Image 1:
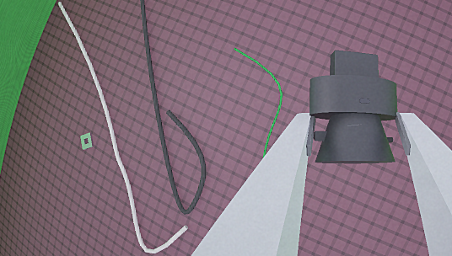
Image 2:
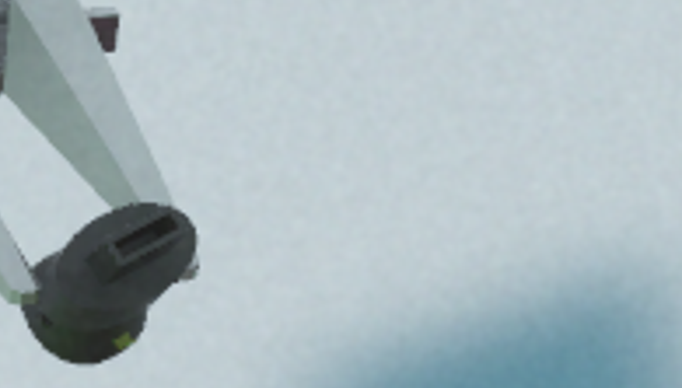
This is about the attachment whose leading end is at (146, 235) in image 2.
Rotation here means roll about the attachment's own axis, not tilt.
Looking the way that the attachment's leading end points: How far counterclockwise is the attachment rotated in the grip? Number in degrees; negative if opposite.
-18
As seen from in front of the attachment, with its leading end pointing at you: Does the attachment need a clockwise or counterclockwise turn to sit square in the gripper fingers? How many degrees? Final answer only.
clockwise, 18°
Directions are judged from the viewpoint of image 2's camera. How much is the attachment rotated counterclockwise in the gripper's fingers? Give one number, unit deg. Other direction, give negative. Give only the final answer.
18
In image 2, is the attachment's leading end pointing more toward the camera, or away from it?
toward
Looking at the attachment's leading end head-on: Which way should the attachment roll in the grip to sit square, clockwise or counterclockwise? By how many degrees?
clockwise, 18°
